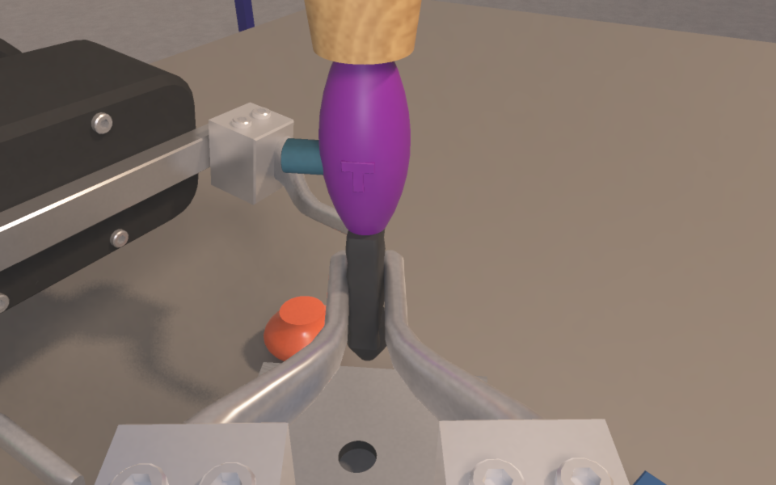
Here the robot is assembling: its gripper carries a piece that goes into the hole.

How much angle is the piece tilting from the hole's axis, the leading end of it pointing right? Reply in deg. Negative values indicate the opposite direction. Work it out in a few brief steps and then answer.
Leading end at [367, 354]
50 mm back along its center line: [363, 68]
If it were straight, that would be at [354, 64]
The difference has a component of 8.8 px right
At about 7.93 px/mm, that's 8.8 / 7.93 = 1.1 mm
Its top leans asin(1.1 / 50) = 1° that way, so its leading end points left
Answer: -1
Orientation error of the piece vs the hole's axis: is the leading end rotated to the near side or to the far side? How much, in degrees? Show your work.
If it were straight, the piece would be seen about 47° from end-on
It's seen about 45° from end-on
Its top leans 47 - 45 = 2° to the near side, so its leading end points to the far side
Answer: 2 degrees to the far side
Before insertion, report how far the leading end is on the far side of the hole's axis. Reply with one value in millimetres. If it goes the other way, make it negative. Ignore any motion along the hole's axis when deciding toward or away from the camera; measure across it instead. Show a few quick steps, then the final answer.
Leading end at [367, 354], hole at [357, 456]
Gap along the axis ≈ 24.8 mm
Pushed straight in, it lands at [371, 449]
Its miss has a component of 6.0 px to the far side
Scale that way ≈ 4.33 px/mm
Offset = 6.0 / 4.33 = 1.4 mm
Answer: +1.4
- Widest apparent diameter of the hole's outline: 39 px
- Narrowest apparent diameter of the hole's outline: 32 px
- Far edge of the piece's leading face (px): [367, 348]
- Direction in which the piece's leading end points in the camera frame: [-0.01, 0.82, 0.57]
